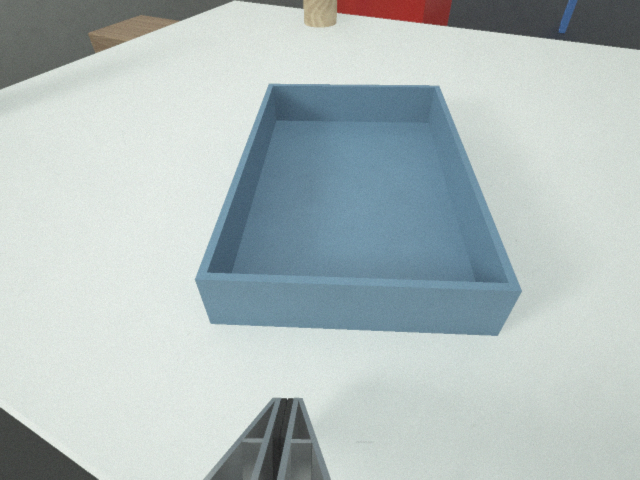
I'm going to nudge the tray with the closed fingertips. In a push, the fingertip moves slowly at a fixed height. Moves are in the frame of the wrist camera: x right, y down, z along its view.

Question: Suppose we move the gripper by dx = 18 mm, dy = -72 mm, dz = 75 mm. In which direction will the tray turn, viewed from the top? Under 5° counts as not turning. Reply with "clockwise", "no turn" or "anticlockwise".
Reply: no turn
